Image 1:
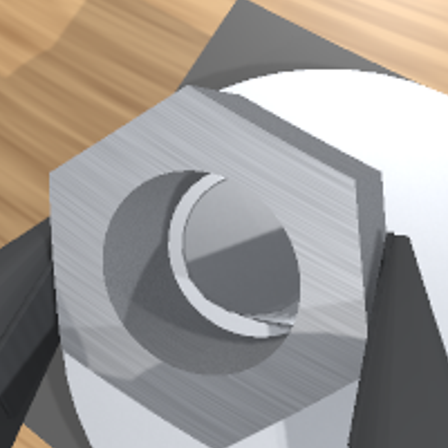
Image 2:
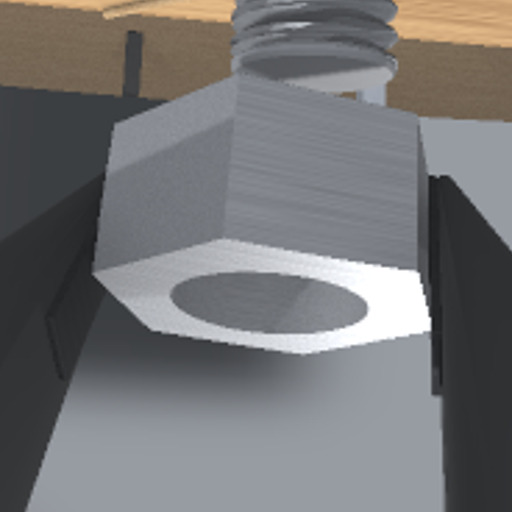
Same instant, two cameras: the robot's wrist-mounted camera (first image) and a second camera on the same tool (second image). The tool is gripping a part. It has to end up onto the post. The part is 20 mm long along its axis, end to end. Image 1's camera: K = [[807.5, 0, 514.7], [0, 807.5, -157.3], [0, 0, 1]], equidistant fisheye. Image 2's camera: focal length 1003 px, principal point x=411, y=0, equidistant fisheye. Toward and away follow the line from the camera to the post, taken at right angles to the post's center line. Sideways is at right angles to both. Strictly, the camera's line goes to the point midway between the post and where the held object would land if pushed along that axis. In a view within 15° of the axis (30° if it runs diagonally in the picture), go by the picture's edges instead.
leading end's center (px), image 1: x=250, y=252
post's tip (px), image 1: x=250, y=241
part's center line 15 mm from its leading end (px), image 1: x=213, y=268
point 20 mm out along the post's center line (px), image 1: x=206, y=214
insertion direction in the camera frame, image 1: [0.00, 0.61, 0.79]
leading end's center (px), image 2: x=279, y=159
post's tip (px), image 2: x=313, y=75
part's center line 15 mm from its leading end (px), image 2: x=271, y=265
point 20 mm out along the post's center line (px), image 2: x=312, y=220
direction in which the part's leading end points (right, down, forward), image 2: [0.00, -0.81, 0.58]
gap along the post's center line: 12.2 mm
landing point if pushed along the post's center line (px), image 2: x=281, y=69
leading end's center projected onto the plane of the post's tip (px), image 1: x=273, y=265

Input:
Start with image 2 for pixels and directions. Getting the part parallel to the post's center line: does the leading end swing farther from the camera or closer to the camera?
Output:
closer

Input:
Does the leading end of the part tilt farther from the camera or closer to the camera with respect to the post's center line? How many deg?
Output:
17.2° farther

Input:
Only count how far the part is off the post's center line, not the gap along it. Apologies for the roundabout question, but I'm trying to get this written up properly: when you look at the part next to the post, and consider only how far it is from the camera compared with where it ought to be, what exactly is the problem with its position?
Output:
It's too close to the camera

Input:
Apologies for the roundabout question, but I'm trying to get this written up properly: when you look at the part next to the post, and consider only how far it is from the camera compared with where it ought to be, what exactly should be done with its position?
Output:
Move it farther from the camera

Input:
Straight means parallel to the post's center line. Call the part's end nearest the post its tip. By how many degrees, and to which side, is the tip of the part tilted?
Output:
2.6° to the right

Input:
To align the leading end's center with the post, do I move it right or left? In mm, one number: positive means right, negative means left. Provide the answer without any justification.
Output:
4.5

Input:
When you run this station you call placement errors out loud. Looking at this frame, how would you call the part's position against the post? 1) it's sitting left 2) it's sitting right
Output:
1

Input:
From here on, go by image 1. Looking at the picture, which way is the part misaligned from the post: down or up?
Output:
Down

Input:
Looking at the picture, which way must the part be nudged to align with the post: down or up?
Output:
Up
